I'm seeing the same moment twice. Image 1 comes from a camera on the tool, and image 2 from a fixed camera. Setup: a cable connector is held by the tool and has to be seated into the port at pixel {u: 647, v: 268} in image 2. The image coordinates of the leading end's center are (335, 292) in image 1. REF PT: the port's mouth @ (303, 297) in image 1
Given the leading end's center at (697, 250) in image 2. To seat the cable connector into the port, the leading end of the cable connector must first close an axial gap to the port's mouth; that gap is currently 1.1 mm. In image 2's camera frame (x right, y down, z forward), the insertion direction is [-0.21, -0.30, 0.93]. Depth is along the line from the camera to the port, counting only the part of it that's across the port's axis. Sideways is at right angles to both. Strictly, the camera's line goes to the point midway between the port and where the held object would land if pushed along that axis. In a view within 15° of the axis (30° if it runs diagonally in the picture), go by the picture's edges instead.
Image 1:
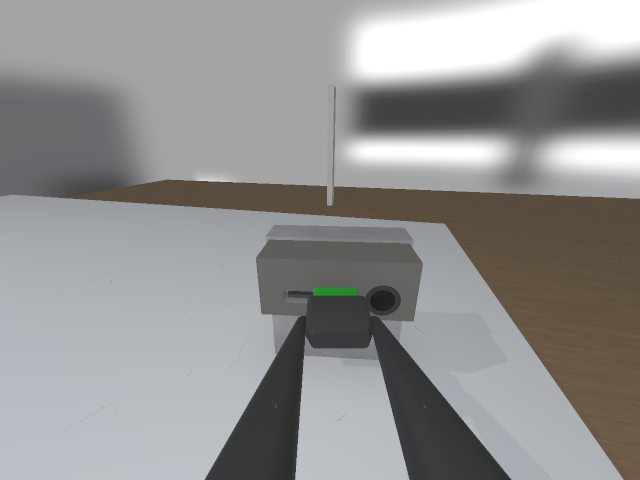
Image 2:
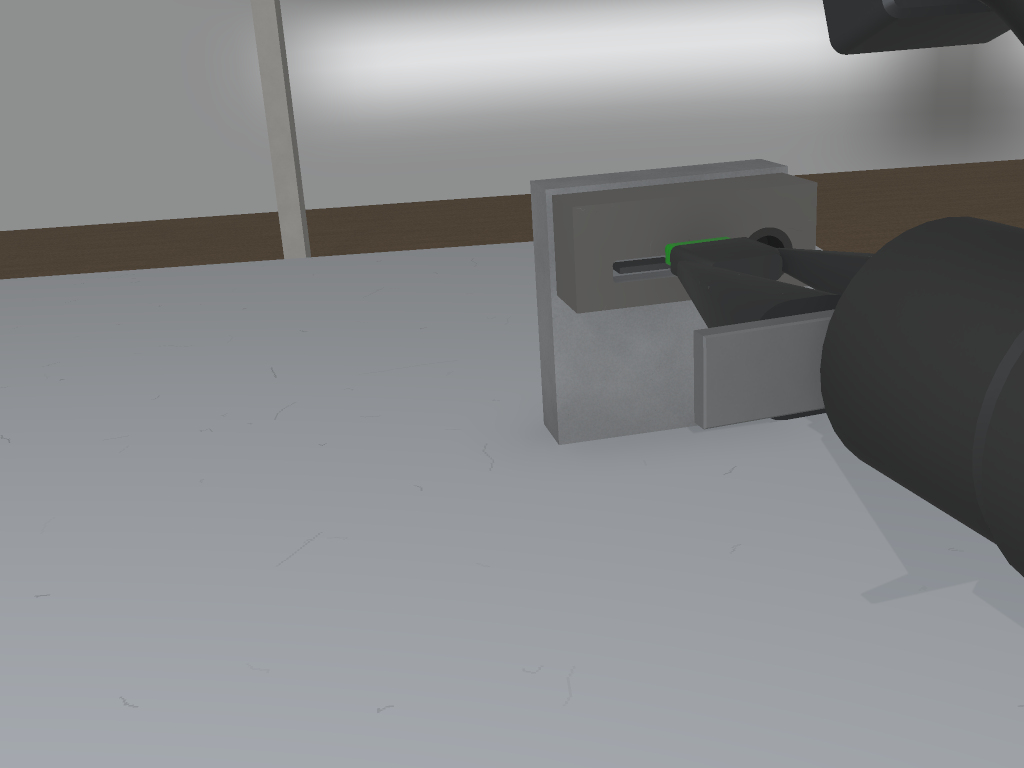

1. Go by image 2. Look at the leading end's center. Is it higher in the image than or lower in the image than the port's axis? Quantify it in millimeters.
13.8 mm higher

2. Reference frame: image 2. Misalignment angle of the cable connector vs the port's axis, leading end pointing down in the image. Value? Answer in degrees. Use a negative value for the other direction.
2

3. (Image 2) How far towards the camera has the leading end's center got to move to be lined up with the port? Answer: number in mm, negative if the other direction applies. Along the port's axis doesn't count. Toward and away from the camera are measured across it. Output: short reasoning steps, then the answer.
Image 2: leading end at (697, 250), port at (647, 268)
Image 1: leading end at (335, 292), port at (303, 297)
Let g be the gap along the axis, d the offset away from image 2's camera, and s the offset downward in image 2
s ≈ -13.8 mm
In image 2 it looks 11.2 mm out along the axis: 0.38 g + 0.92 d + 0.04 s = 11.2
In image 1 it looks -6.4 mm out along the axis: 0.57 g + 0.29 d + 0.77 s = -6.4
Solving: g = 1.2 mm, d = 12.3 mm
Answer: 12.3

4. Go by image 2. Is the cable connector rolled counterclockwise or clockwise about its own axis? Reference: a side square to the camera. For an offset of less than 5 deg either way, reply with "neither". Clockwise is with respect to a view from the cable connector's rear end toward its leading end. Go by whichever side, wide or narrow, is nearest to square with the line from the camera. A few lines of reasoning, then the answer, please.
Across its leading end, its midline runs from (697, 240) to (697, 260)
Square to the camera, that would run from (701, 240) to (692, 260)
So it's rolled about 27° counterclockwise
Answer: counterclockwise

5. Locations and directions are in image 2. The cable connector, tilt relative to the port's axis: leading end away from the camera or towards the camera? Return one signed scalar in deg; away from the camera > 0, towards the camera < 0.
-4

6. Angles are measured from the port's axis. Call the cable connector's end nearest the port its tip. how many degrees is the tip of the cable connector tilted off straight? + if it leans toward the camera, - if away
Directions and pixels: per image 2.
+4°
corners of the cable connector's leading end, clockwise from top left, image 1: (313, 287), (357, 287), (356, 298), (313, 298)
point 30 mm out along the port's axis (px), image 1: (295, 334)
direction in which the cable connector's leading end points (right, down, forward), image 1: [0.00, -0.37, 0.93]
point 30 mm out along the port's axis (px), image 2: (677, 287)
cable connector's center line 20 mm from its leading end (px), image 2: (723, 261)
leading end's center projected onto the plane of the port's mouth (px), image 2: (695, 249)
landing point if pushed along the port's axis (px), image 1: (335, 291)
